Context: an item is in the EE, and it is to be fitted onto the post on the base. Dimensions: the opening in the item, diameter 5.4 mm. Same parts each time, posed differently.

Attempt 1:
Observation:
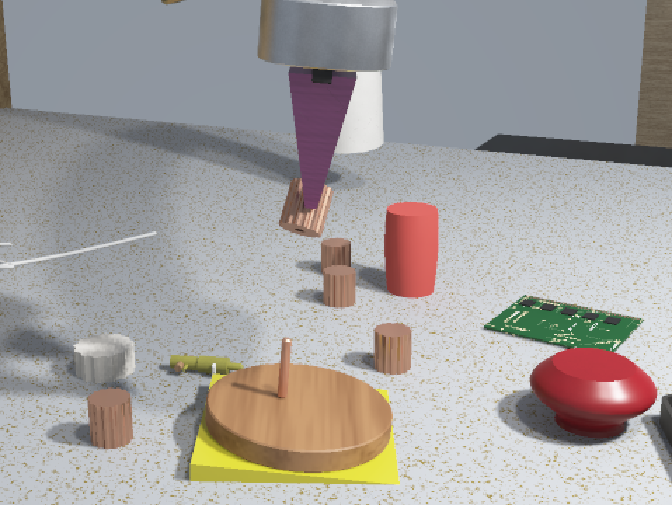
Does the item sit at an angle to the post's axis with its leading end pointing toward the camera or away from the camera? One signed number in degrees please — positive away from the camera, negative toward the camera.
-30

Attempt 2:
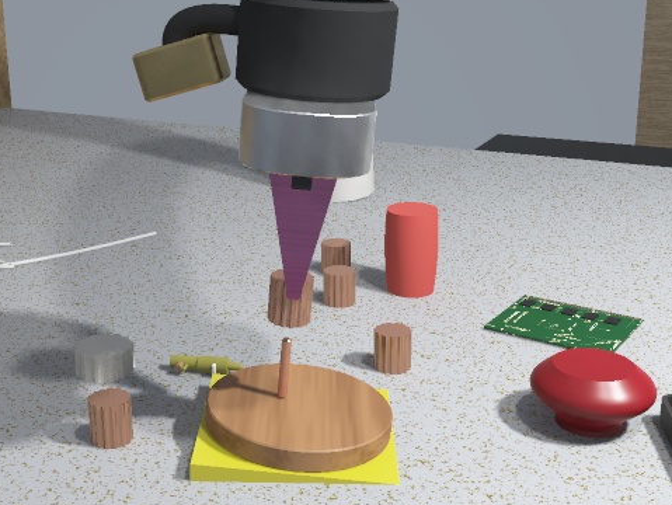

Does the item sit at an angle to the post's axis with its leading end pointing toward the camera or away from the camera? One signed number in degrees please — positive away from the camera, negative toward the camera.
0

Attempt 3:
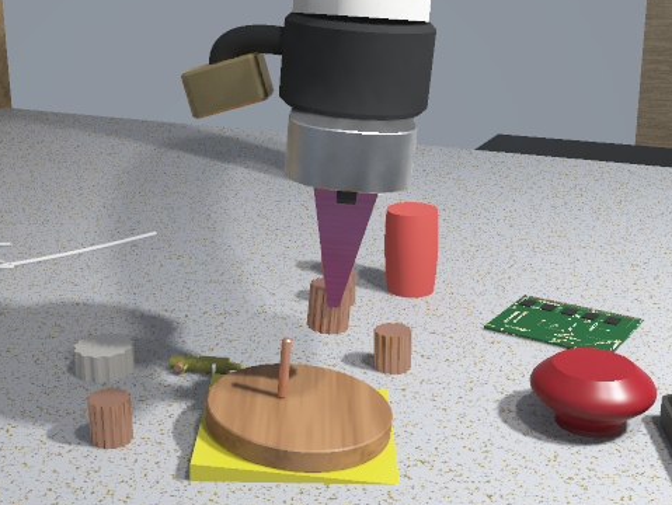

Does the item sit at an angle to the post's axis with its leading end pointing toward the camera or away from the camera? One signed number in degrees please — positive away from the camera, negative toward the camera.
0

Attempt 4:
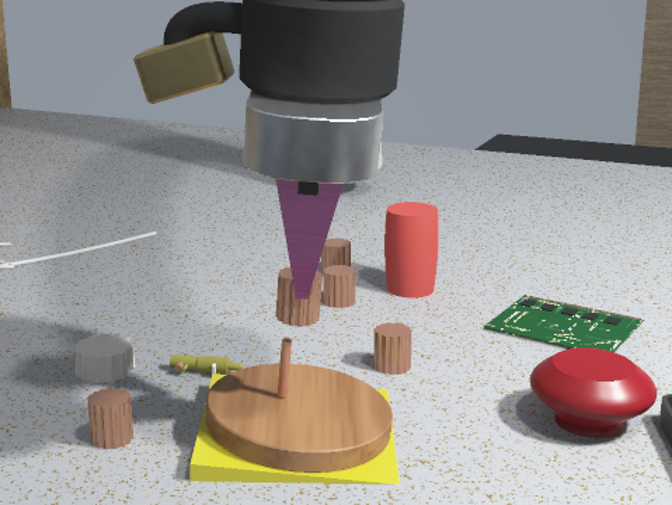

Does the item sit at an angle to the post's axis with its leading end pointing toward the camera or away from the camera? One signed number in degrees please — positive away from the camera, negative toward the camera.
3
